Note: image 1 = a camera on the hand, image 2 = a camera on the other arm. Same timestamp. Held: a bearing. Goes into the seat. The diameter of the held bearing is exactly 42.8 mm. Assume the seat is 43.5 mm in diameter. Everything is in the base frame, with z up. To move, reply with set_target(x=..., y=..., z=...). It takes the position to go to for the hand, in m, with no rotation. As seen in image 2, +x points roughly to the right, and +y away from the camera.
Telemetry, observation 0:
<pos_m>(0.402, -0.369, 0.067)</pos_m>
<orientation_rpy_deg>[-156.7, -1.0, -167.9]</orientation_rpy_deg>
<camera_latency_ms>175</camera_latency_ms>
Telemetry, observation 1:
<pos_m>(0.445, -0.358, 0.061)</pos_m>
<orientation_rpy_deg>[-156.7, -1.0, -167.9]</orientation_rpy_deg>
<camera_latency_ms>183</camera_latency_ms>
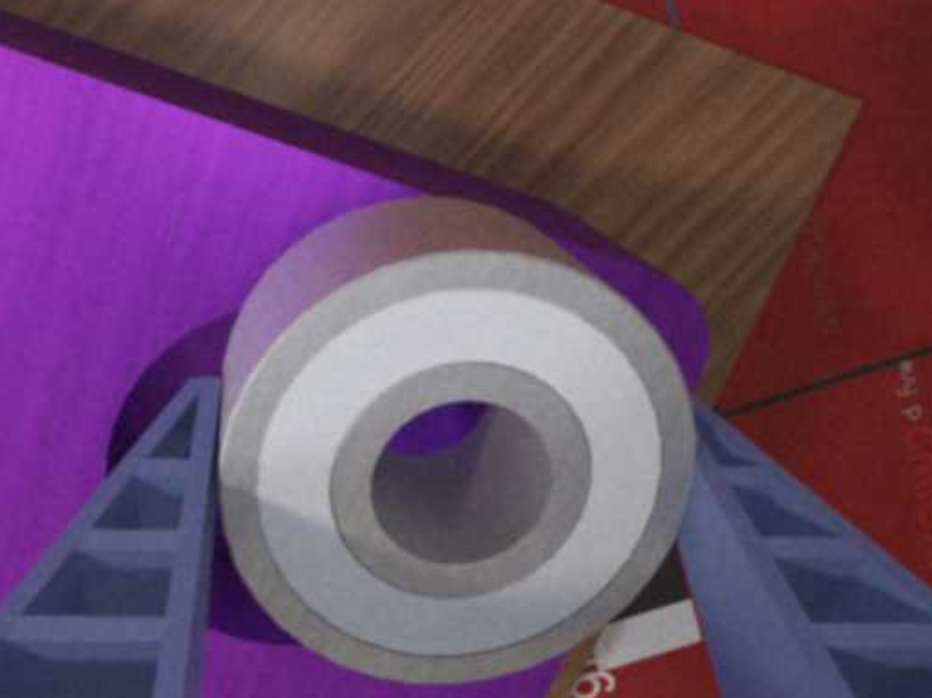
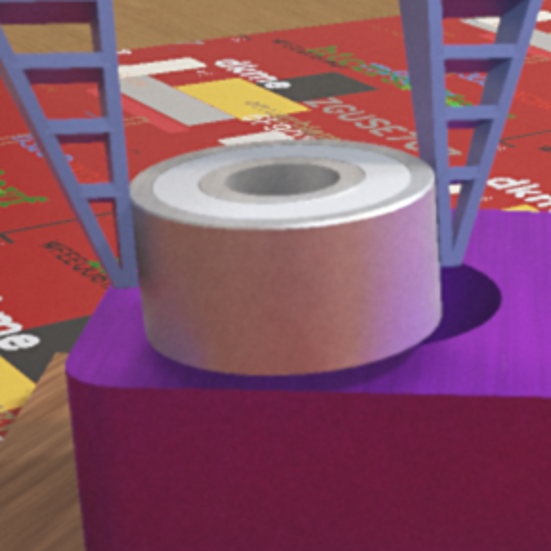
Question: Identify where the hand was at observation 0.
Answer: (0.402, -0.369, 0.067)
